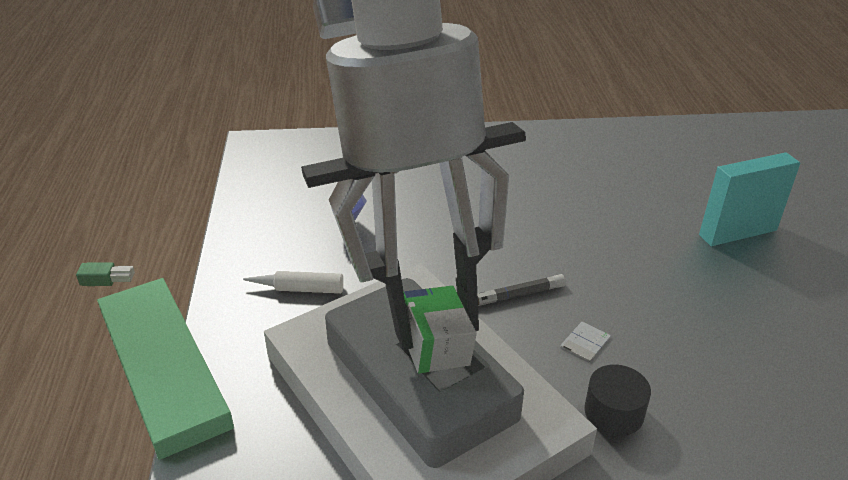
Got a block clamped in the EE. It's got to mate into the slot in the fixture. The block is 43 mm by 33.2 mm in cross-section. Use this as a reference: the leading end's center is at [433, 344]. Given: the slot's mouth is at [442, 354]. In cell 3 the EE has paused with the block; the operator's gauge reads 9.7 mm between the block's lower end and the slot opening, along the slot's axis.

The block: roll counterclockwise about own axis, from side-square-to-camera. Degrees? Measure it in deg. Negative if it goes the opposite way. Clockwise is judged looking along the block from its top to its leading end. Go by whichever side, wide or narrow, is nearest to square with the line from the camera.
24
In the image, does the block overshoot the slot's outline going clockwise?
Yes.
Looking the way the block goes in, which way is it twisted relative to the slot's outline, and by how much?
Clockwise, 17°
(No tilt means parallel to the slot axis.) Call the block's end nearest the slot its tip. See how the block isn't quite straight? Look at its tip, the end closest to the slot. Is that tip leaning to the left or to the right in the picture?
Left
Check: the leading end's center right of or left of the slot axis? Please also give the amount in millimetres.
left, 5.6 mm
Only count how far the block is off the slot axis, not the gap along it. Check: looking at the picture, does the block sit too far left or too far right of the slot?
Too far left
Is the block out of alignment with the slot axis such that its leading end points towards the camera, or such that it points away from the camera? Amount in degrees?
0 degrees
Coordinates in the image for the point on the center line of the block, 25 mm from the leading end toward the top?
[438, 315]
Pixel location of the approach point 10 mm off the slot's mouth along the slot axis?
[442, 343]
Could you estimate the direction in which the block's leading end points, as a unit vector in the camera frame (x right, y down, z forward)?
[-0.10, 0.79, 0.61]
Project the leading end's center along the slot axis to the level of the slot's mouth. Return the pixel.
[433, 355]
